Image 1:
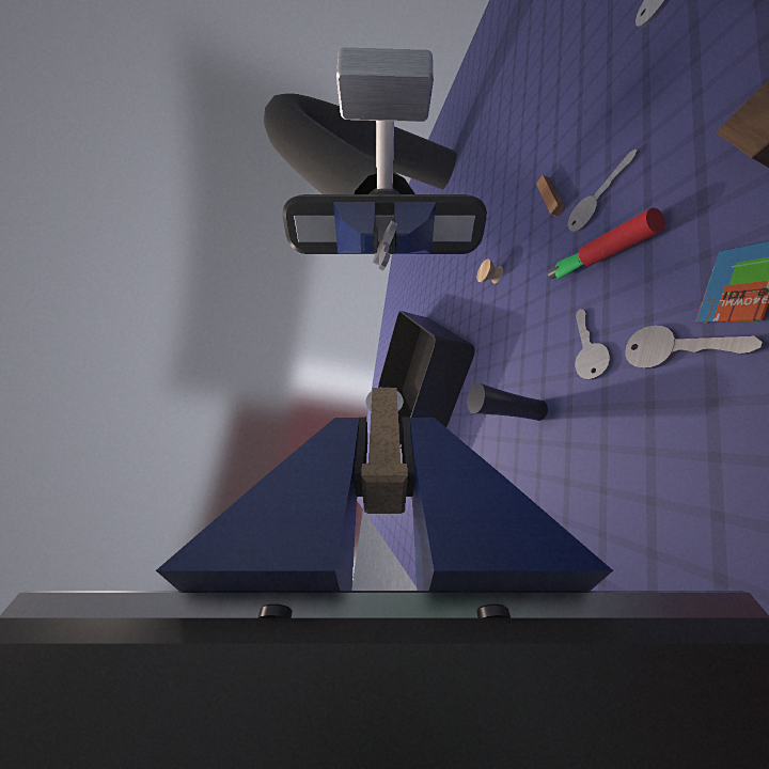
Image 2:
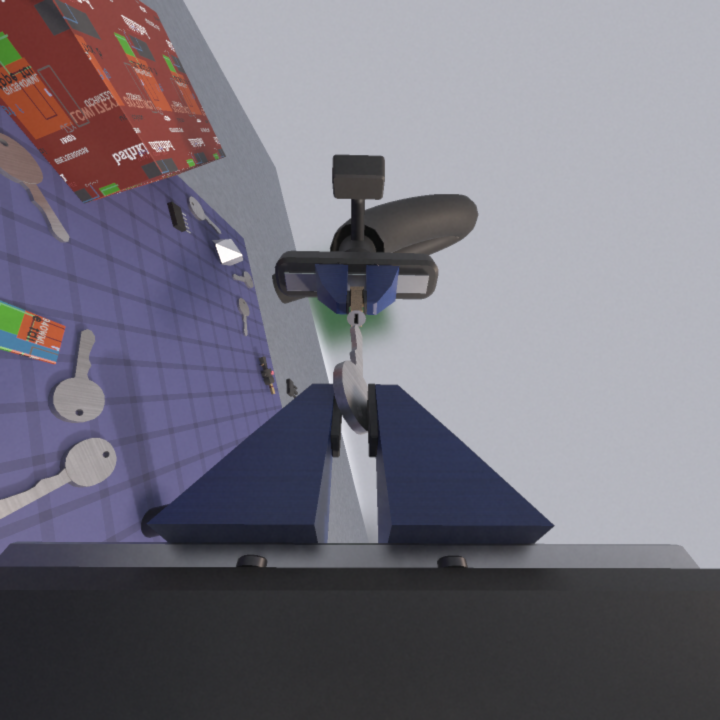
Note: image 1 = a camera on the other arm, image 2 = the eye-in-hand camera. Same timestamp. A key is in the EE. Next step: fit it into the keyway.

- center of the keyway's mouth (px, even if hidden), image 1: (384, 401)
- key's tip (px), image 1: (384, 263)
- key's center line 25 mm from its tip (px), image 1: (384, 251)
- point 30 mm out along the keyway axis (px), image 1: (384, 359)
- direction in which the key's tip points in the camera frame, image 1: [0.00, 0.60, -0.80]
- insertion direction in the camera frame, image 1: [0.00, 0.60, -0.80]
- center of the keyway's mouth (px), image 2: (356, 318)
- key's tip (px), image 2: (356, 328)
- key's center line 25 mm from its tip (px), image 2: (355, 360)
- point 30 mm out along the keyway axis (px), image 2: (356, 341)
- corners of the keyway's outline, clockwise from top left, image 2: (354, 313), (358, 313), (358, 323), (354, 323)
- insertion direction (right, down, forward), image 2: [0.00, -0.62, 0.78]
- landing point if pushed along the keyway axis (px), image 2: (356, 276)
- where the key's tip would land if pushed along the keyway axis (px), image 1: (384, 321)
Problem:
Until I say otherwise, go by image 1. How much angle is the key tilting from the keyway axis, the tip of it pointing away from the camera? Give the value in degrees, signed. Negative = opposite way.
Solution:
0.0
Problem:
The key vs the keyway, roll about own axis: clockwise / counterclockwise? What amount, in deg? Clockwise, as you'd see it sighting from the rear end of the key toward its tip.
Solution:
27.7 degrees counterclockwise
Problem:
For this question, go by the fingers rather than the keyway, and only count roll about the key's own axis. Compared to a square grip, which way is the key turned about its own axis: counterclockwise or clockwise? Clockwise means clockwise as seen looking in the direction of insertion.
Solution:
counterclockwise
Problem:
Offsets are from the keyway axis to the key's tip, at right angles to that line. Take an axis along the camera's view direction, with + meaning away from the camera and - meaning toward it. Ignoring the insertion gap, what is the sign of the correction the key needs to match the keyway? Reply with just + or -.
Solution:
+
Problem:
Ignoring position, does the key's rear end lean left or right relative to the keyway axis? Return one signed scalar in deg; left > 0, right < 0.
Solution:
0.0
